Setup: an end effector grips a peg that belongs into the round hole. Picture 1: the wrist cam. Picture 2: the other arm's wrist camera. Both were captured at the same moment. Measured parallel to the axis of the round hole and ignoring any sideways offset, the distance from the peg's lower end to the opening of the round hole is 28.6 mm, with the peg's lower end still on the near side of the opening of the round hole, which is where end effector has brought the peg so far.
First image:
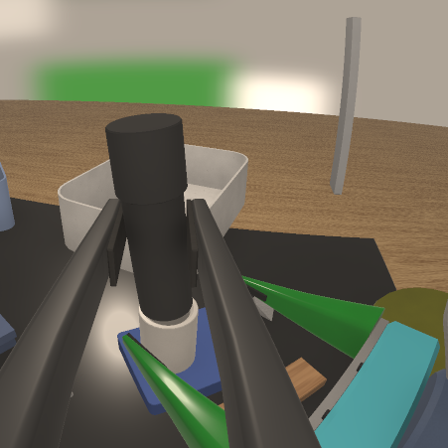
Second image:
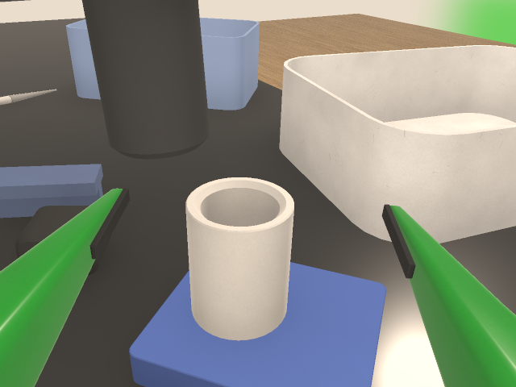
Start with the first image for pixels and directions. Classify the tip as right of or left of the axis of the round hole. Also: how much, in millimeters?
Left, 0.9 mm

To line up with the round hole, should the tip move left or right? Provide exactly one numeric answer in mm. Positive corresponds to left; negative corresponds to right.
-0.9

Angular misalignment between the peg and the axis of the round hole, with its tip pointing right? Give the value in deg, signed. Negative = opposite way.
5

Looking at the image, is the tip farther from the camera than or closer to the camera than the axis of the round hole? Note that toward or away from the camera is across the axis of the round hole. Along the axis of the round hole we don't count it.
Closer

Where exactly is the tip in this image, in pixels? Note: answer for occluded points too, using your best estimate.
(166, 305)

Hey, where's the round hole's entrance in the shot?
(168, 307)

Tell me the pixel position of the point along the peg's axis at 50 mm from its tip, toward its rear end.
(154, 218)

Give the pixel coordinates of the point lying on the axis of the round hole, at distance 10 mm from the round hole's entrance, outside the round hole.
(168, 295)

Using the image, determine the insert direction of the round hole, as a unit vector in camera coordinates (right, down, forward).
[0.00, 0.95, 0.32]

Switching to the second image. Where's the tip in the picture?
(161, 143)

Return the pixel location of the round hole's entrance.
(240, 201)

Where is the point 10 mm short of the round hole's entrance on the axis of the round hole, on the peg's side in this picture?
(240, 174)

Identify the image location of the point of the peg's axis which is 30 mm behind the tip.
(144, 21)

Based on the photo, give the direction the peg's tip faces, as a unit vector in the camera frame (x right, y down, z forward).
[0.04, 0.90, 0.43]

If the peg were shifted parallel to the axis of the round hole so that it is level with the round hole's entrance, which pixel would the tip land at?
(168, 235)

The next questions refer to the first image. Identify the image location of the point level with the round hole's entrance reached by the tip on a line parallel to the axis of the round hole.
(166, 343)
